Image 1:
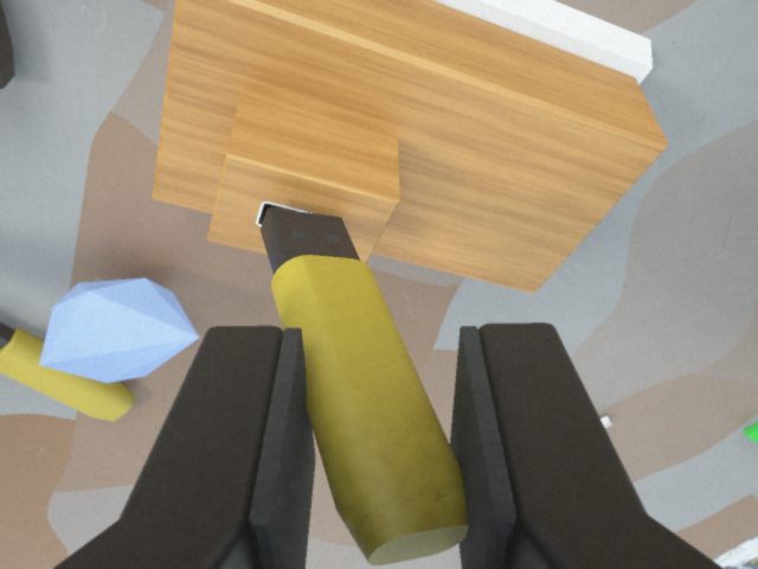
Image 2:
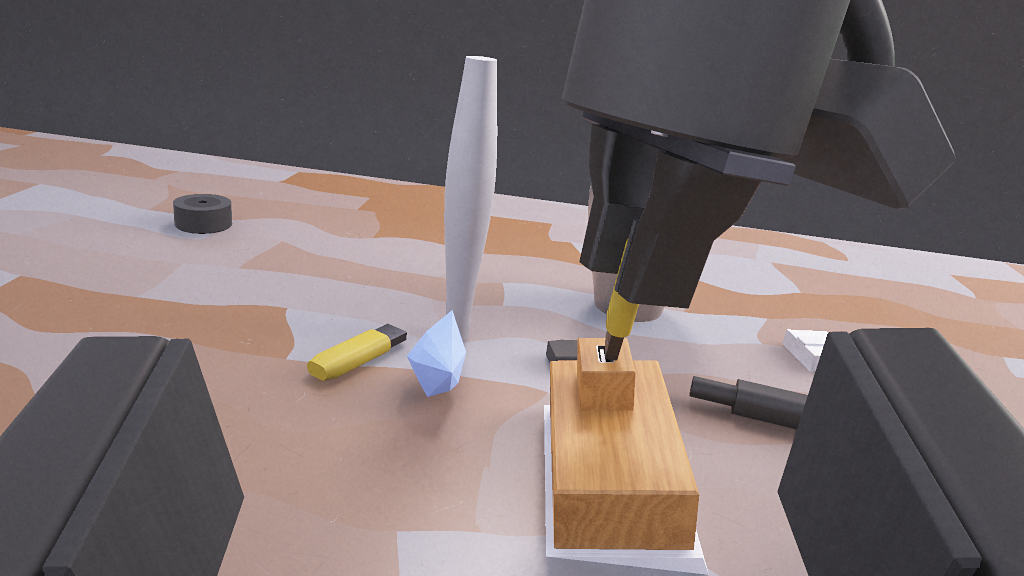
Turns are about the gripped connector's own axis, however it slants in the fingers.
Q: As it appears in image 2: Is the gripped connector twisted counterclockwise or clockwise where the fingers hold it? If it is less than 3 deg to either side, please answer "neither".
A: clockwise
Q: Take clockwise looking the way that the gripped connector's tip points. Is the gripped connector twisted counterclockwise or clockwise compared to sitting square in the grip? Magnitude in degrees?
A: clockwise, 25 deg
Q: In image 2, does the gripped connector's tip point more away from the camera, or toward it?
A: away
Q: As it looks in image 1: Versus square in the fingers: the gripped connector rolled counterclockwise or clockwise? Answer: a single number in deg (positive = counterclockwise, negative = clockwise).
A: -25
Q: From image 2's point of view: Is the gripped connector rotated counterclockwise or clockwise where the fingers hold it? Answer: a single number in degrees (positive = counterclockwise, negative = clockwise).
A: -25
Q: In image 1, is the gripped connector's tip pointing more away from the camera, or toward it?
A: away
